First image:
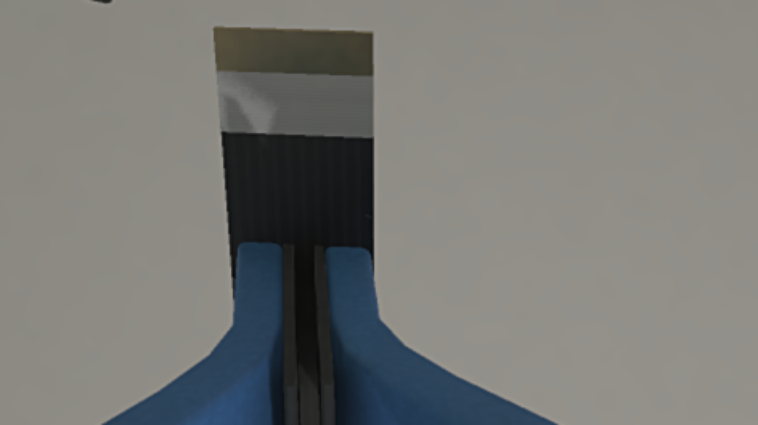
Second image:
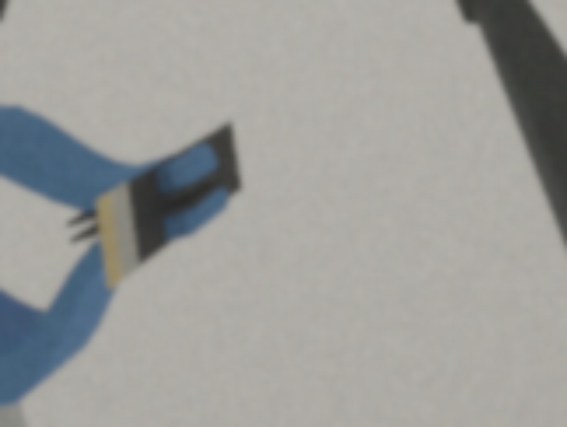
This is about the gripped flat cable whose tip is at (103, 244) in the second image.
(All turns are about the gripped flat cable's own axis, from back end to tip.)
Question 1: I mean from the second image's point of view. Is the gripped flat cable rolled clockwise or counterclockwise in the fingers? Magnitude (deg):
10.5 degrees clockwise
